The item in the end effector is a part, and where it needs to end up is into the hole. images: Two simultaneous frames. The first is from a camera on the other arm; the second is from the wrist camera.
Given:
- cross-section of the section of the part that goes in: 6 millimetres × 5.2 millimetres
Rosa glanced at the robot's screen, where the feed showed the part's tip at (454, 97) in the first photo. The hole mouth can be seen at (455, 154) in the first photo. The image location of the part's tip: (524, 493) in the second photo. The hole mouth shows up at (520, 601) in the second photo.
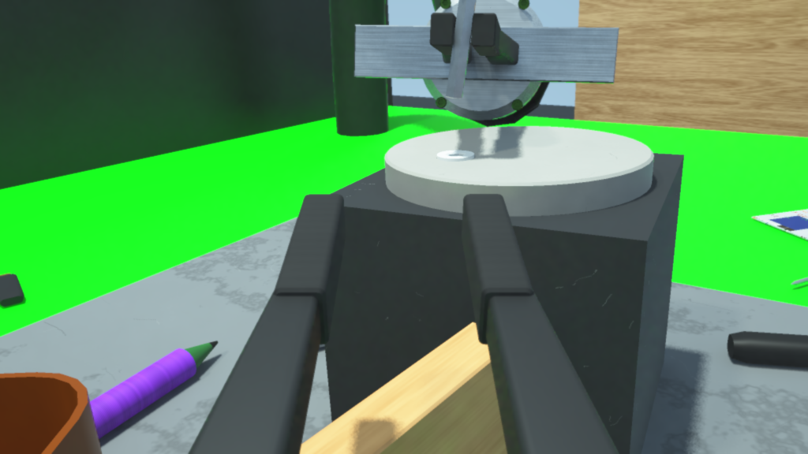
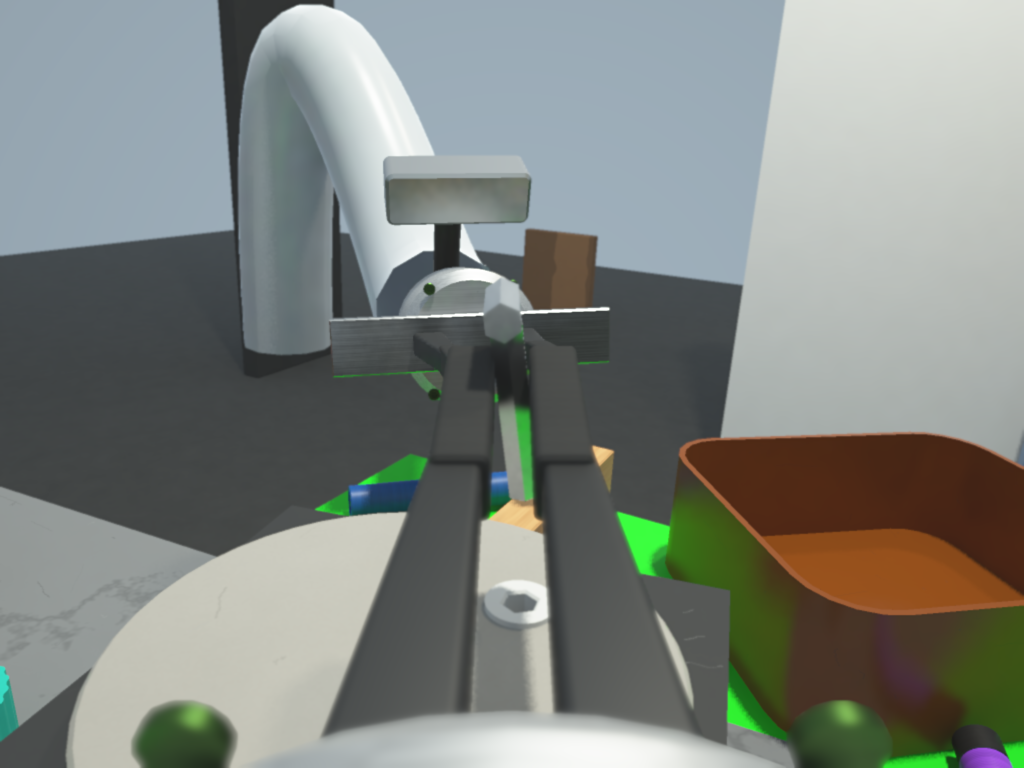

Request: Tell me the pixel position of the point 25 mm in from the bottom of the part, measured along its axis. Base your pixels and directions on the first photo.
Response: (465, 18)
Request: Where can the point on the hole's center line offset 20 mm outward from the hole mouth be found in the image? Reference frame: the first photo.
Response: (454, 95)
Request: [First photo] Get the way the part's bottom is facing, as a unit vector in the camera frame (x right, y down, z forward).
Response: [-0.12, 0.95, 0.30]
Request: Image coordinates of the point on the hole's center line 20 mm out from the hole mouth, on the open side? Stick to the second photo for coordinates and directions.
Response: (526, 500)
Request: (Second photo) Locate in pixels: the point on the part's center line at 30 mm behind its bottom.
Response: (506, 328)
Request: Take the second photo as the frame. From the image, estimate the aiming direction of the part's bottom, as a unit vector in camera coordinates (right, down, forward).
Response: [0.11, 0.92, 0.37]
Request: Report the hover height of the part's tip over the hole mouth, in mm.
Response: 19.6 mm
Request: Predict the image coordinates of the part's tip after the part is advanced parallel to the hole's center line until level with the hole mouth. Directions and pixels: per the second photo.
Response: (519, 590)
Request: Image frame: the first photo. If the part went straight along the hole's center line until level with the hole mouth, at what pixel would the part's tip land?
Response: (455, 156)
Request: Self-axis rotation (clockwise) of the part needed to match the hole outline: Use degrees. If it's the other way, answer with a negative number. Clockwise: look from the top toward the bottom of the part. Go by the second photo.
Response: 16
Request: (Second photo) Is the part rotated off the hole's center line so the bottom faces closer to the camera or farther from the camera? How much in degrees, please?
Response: Farther, 3°
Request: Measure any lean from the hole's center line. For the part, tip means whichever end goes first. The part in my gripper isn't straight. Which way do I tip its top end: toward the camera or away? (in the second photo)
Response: Away from the camera.
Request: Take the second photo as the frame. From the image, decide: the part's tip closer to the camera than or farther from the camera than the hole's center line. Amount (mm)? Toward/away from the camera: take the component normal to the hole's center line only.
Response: Farther, 3.1 mm
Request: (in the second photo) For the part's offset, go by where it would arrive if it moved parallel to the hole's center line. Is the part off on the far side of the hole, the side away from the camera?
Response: Yes
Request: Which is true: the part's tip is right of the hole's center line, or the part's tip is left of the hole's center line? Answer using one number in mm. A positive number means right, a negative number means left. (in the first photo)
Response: -0.2
